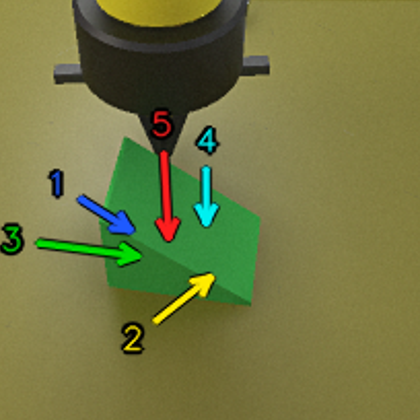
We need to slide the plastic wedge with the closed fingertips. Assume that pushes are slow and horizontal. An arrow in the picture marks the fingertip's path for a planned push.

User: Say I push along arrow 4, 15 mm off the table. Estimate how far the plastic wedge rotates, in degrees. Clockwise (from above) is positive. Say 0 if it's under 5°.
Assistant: 22
